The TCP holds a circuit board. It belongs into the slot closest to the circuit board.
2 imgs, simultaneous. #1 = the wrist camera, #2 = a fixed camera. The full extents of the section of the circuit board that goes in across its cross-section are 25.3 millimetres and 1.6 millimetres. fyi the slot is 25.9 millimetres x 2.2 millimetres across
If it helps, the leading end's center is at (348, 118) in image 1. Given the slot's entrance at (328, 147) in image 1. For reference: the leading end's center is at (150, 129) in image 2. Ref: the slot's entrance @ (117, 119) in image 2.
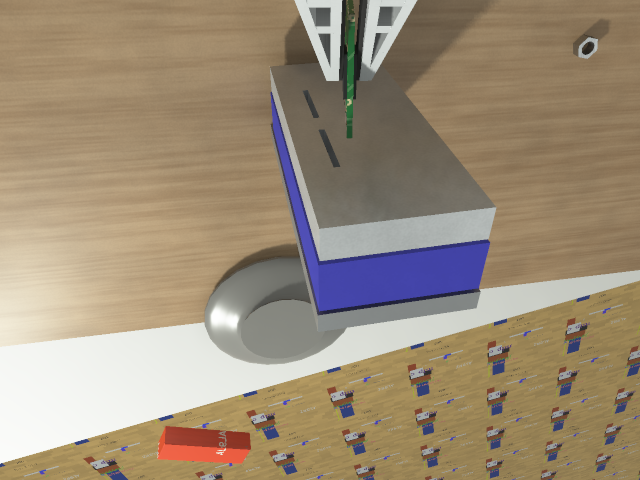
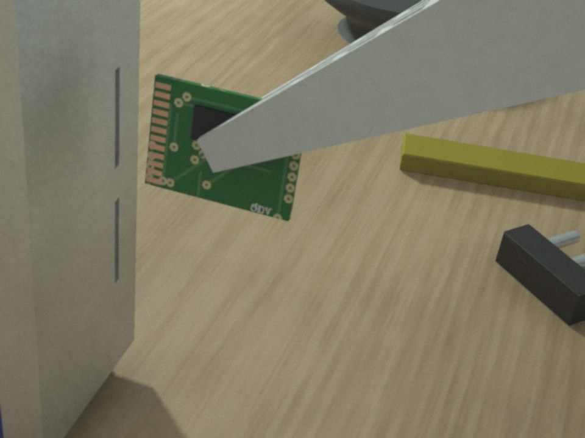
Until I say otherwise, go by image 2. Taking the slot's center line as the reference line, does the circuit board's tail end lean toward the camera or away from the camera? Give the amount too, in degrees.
0°

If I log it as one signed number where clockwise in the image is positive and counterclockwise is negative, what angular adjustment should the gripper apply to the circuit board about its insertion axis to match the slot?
-11°

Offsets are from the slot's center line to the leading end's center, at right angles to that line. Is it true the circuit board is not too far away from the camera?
Yes

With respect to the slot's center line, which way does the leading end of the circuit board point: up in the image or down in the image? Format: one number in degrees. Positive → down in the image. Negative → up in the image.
1
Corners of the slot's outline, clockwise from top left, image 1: (318, 129), (324, 129), (340, 166), (333, 167)
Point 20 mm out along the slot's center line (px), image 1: (328, 87)
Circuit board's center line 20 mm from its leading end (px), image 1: (349, 53)
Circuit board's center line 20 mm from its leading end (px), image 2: (236, 151)
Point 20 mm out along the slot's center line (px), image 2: (198, 141)
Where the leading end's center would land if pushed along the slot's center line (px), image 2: (105, 117)
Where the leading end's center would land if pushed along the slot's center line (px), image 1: (347, 150)

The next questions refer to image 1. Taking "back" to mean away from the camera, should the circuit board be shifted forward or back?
back

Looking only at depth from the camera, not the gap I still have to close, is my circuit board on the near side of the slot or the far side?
It's on the near side.
